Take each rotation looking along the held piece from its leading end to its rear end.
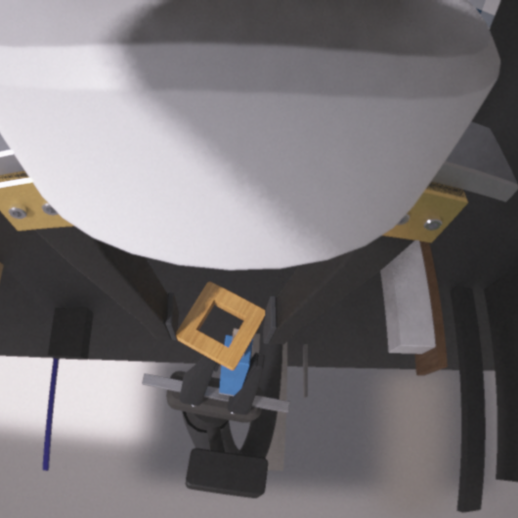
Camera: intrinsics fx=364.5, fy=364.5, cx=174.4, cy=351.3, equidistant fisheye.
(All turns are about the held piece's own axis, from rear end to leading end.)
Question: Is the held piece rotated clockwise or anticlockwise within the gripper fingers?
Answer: anticlockwise
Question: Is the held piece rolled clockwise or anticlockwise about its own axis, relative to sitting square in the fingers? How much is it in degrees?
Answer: anticlockwise, 28°
